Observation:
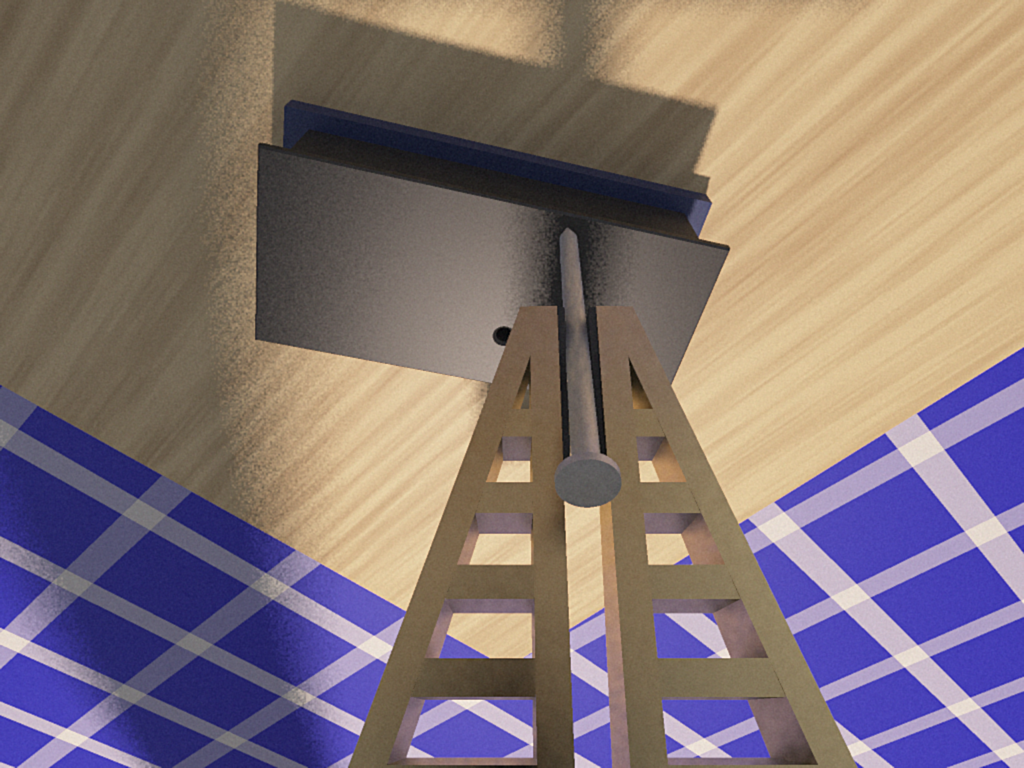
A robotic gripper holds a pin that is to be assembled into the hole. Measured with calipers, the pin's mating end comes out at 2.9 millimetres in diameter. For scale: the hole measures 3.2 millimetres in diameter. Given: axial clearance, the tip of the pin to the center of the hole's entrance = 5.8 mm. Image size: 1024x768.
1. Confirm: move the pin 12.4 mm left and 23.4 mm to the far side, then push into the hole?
Yes. It's already straight, so go ahead.
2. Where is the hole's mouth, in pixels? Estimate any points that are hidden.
(504, 336)
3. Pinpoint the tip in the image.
(567, 228)
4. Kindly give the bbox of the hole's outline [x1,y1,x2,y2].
[495, 329, 512, 343]
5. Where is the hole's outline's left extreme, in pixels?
(495, 336)
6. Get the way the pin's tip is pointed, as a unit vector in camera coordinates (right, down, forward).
[0.03, -0.58, 0.81]
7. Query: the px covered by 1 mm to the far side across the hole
4.5
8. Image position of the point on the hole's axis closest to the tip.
(503, 352)
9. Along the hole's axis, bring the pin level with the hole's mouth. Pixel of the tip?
(565, 216)
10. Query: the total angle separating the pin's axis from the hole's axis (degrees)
2 degrees
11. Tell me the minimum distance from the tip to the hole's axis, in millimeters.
26.5 mm
